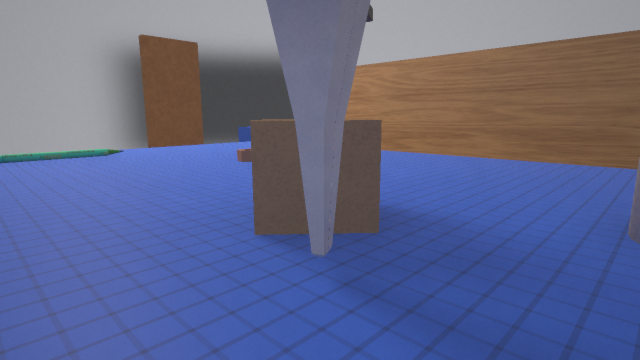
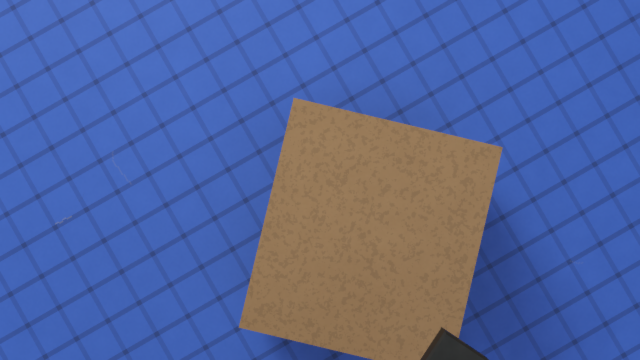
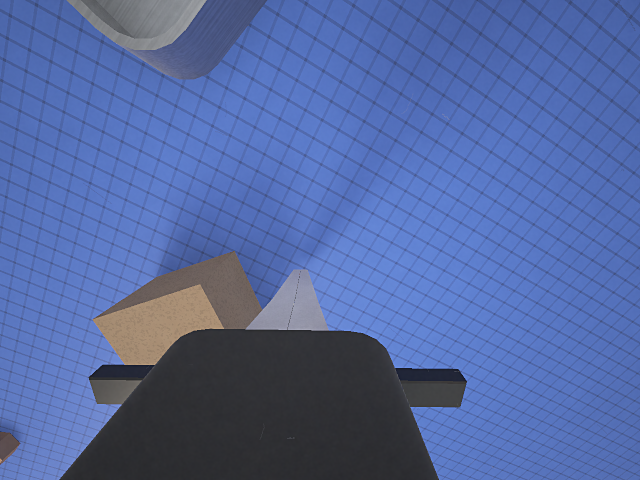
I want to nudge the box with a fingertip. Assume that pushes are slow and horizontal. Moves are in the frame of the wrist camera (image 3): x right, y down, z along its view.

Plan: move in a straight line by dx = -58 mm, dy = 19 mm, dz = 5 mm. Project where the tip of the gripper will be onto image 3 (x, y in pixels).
[222, 297]

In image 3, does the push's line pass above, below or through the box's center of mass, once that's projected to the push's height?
Through it

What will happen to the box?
It slides along with almost no turn.
